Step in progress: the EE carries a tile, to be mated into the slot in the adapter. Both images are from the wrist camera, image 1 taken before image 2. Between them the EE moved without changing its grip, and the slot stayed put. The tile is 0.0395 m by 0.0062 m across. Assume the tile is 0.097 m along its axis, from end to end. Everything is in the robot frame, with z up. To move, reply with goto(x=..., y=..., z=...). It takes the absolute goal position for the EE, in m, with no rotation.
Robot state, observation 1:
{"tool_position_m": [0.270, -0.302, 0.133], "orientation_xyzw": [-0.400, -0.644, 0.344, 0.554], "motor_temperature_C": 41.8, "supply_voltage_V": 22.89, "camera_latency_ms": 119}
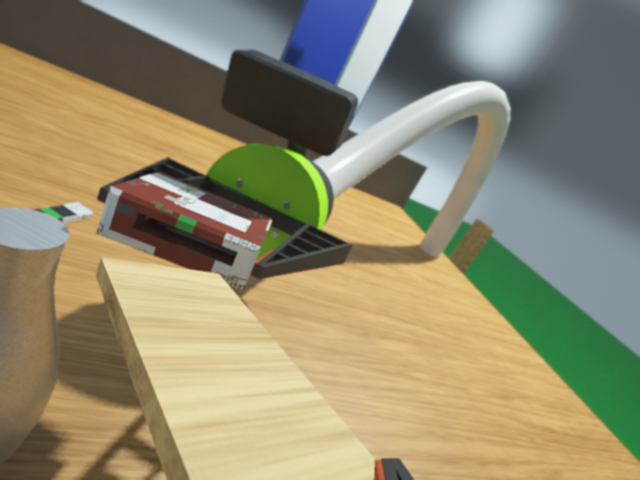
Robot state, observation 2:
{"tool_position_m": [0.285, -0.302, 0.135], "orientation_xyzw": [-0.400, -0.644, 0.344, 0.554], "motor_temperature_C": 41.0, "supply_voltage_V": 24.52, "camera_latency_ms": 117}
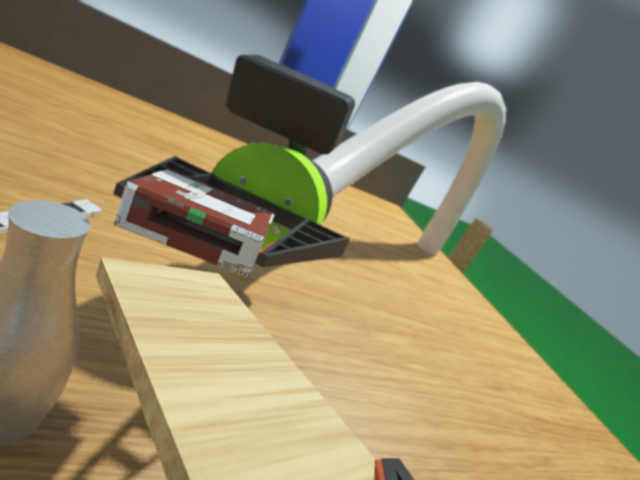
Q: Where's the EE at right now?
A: [0.285, -0.302, 0.135]
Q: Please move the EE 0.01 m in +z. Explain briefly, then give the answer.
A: Now at [0.285, -0.302, 0.135]
Move by [0.000, 0.000, 0.010]
x: 0.285 + 0.000 = 0.285
y: -0.302 + 0.000 = -0.302
z: 0.135 + 0.010 = 0.145
Final answer: goto(x=0.285, y=-0.302, z=0.145)
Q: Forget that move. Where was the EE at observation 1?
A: [0.270, -0.302, 0.133]
